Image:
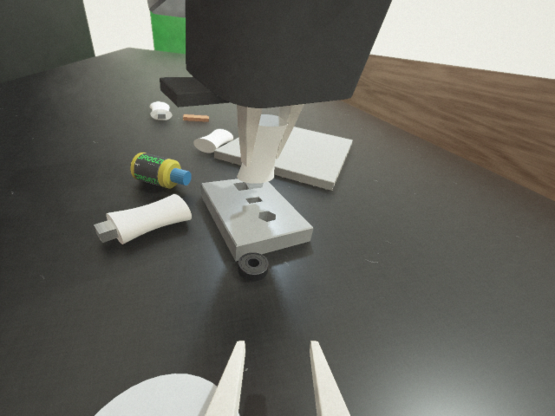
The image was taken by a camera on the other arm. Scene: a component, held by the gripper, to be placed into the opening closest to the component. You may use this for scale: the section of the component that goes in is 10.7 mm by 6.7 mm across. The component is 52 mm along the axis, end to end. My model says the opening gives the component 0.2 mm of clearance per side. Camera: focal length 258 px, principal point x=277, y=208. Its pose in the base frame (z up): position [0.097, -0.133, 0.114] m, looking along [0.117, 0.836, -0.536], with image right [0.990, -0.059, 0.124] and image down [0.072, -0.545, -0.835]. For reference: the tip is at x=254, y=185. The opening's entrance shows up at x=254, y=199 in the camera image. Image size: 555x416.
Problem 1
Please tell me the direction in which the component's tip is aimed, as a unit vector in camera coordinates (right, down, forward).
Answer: [-0.23, 0.71, 0.66]

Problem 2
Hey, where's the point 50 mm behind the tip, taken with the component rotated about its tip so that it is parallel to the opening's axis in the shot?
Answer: x=259, y=116

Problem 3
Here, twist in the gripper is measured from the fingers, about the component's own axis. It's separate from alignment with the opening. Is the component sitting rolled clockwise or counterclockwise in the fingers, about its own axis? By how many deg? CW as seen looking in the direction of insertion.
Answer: Can't tell exactly from this view: probably between 40.0° clockwise and 8.0° clockwise. I'd look again from closer, or from another side.

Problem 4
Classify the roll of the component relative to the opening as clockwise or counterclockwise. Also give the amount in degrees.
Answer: Can't tell exactly from this view: somewhere between 18.0° clockwise and 15.0° counterclockwise. I'd look again from closer, or from another side.

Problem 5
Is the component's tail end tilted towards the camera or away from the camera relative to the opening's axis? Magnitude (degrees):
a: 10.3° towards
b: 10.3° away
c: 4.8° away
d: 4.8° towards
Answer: a

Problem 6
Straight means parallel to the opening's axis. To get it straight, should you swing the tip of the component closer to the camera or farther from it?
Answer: closer

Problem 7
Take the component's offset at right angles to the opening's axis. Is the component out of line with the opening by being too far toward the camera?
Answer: No

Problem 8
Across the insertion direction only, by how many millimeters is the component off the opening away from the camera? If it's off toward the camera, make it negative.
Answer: +2.6 mm

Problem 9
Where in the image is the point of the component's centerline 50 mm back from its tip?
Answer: x=267, y=123

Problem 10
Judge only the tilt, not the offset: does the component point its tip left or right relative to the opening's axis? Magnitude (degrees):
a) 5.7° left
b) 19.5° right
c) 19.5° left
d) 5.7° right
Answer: a

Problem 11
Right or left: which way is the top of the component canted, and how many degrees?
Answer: Right, 5.7 degrees

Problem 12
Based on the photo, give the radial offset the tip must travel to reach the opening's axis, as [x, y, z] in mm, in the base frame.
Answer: [1.0, -2.7, 0.0]

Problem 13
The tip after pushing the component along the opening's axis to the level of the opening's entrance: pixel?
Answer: x=252, y=198

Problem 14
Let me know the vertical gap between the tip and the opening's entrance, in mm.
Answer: 10.7 mm

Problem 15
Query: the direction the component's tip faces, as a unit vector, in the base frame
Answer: [-0.09, 0.18, -0.98]

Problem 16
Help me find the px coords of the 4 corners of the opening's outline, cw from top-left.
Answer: x=245, y=198, x=258, y=196, x=262, y=201, x=249, y=203

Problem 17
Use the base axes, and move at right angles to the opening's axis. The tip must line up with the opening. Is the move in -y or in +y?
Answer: -y

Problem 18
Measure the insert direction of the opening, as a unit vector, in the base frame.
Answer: [0.00, 0.00, -1.00]
